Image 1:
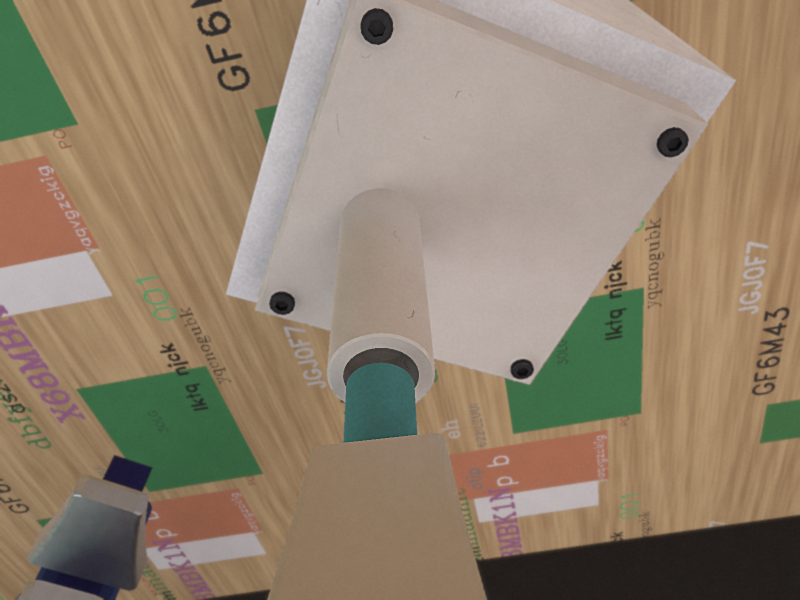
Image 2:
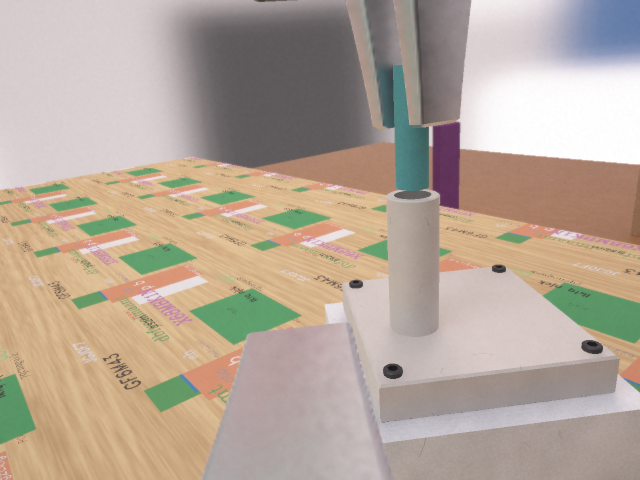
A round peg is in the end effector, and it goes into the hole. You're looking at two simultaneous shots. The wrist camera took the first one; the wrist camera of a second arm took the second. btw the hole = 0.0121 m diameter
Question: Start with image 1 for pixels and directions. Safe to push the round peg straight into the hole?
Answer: Yes. It's lined up and straight, so guide it straight in.

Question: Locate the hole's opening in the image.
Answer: [381, 376]

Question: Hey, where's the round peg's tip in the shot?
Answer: [380, 388]

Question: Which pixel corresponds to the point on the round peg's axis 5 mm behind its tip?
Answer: [380, 411]

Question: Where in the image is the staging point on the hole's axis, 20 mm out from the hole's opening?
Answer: [381, 479]

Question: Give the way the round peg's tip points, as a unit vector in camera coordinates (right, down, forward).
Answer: [-0.03, -0.60, 0.80]

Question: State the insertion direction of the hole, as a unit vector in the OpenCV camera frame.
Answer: [-0.03, -0.60, 0.80]

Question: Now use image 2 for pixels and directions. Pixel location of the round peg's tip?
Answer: [412, 186]

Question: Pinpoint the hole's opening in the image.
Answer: [412, 194]

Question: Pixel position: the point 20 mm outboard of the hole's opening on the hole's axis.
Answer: [411, 132]

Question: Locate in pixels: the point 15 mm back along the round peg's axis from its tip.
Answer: [411, 140]

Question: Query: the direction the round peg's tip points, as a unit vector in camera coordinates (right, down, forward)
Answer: [0.07, 0.94, 0.32]

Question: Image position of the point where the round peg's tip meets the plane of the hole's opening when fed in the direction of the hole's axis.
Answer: [412, 194]

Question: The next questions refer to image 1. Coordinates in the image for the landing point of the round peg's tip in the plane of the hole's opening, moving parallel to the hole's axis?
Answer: [380, 376]

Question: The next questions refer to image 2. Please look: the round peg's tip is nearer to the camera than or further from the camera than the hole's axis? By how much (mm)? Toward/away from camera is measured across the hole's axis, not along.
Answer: nearer, 0.1 mm
